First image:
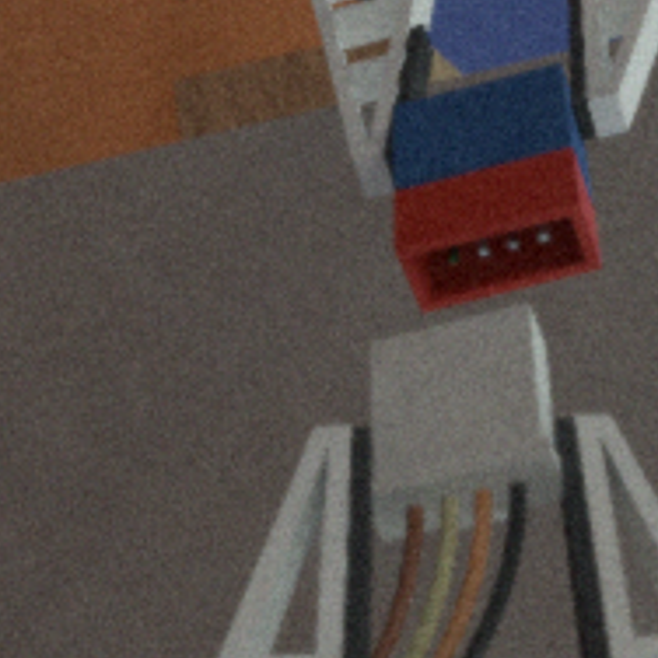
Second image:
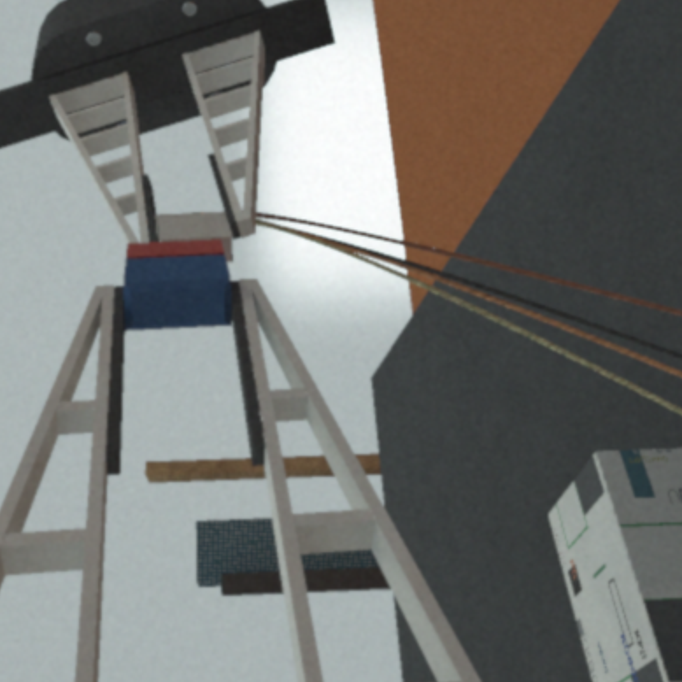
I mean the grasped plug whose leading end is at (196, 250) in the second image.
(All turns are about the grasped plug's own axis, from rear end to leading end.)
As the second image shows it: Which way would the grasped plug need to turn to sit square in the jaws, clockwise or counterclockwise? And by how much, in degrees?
Counterclockwise, 16°
